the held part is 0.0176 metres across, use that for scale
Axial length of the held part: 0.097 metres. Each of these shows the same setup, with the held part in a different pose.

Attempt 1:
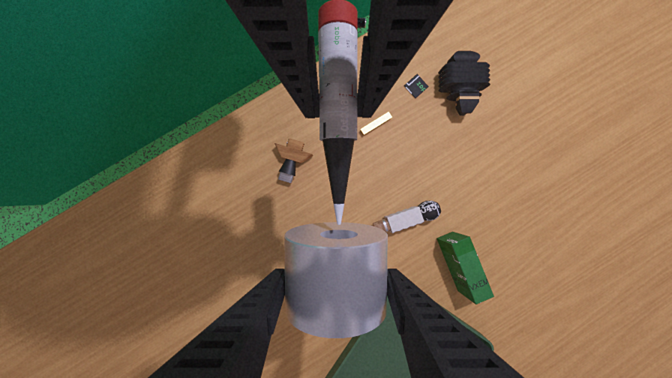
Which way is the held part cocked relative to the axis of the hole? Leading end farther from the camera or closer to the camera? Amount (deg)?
0.0 degrees
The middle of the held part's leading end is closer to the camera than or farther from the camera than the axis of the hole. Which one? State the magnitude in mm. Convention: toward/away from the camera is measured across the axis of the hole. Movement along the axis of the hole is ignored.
0.0 mm
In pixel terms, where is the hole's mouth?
(338, 234)
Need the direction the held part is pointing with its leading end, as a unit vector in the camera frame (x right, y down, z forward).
[0.01, 1.00, 0.07]

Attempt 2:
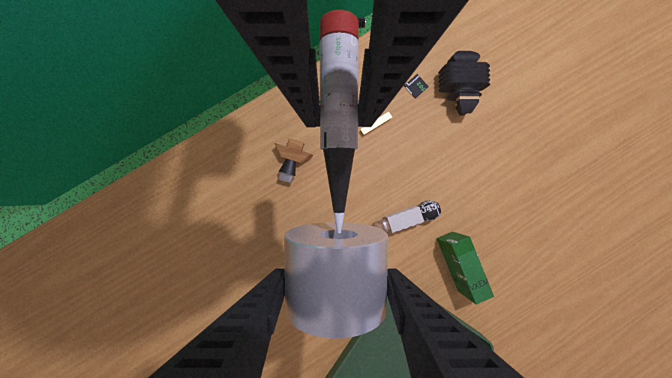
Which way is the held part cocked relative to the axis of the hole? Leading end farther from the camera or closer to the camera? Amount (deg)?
0.0 degrees
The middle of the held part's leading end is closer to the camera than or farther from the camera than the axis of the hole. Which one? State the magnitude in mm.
0.0 mm
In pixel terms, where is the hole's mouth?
(338, 234)
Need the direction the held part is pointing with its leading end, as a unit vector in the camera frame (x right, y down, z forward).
[0.00, 1.00, 0.07]

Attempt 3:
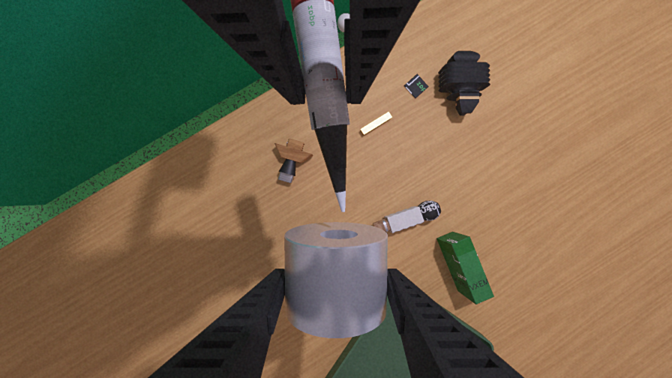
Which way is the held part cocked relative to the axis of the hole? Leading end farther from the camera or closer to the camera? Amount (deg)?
6.2 degrees farther
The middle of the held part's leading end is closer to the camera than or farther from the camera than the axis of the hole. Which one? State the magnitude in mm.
0.9 mm farther
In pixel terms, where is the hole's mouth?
(338, 234)
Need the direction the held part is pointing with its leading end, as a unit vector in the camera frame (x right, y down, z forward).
[0.15, 0.97, 0.17]

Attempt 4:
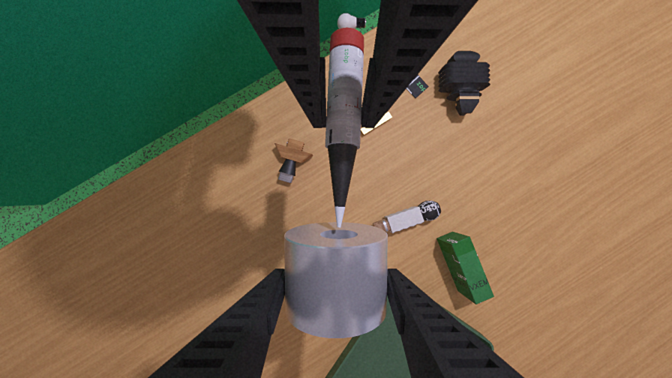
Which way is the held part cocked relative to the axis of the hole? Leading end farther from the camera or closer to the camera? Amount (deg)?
8.3 degrees closer
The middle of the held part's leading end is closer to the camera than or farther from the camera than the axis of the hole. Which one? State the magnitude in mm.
2.7 mm farther
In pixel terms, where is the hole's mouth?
(338, 234)
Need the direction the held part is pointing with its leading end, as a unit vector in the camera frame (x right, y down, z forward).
[-0.05, 1.00, -0.07]
